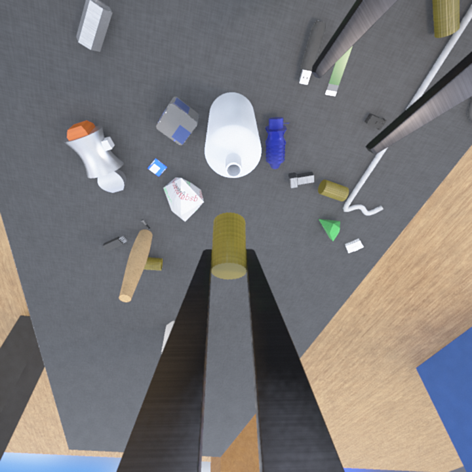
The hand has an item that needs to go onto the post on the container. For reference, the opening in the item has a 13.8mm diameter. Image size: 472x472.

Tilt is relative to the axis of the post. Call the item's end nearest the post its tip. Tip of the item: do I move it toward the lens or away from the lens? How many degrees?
Away from the lens, 15.2°

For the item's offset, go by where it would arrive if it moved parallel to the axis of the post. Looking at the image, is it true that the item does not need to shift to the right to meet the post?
No

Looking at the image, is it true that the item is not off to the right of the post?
Yes

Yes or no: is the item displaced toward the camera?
Yes
